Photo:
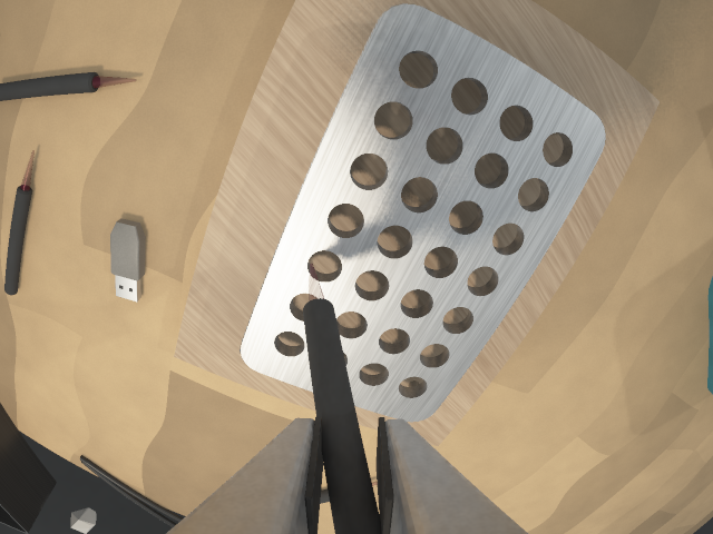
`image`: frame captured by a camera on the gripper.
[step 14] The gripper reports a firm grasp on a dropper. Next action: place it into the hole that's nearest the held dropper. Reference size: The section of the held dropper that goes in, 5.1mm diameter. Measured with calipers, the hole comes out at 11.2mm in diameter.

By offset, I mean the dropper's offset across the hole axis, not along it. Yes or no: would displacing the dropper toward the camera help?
No
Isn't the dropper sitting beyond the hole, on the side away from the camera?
No
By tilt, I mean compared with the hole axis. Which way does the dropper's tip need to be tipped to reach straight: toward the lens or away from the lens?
Away from the lens, by 11°.
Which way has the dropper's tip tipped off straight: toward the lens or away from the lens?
Toward the lens, by 11°.
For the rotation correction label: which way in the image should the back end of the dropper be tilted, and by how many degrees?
Left, 13°
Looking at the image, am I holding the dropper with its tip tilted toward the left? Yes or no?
Yes
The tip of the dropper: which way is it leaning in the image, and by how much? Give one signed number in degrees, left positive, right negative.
13°
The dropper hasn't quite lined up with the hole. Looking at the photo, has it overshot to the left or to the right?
It has overshot to the left.
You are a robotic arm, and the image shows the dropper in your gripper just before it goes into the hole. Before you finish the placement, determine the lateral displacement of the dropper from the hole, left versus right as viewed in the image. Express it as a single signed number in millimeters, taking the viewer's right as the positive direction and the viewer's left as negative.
-4.3 mm
